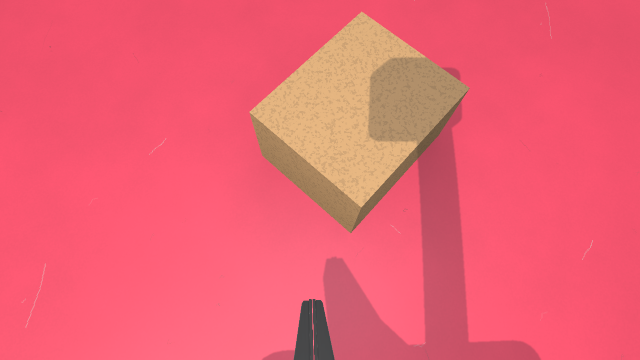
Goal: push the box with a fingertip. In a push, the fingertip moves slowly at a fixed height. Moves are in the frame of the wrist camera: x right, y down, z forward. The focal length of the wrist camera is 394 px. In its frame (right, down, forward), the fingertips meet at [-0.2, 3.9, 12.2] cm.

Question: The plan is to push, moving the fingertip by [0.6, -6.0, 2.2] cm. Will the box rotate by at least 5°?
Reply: Yes.
